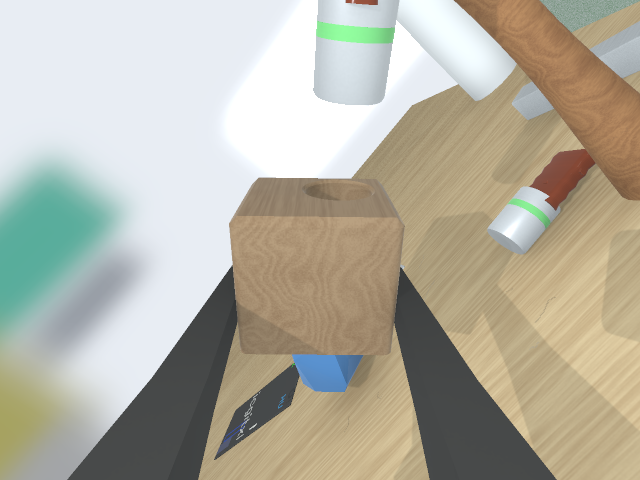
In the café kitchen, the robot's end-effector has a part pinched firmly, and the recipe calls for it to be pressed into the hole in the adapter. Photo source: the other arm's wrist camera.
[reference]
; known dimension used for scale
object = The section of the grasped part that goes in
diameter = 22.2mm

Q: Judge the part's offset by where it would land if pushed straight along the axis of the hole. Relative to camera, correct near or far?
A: Far
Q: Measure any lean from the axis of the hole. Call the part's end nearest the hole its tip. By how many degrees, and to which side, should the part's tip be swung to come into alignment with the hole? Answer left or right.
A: 4 degrees, right
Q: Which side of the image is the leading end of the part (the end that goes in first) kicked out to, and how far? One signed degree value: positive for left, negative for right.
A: 4°
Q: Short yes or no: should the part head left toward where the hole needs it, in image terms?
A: Yes
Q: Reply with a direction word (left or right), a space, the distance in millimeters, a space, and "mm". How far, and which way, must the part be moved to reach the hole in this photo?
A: left 2.1 mm
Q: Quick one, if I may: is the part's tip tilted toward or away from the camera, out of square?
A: Away
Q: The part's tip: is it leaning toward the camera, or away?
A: away
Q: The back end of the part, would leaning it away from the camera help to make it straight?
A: Yes
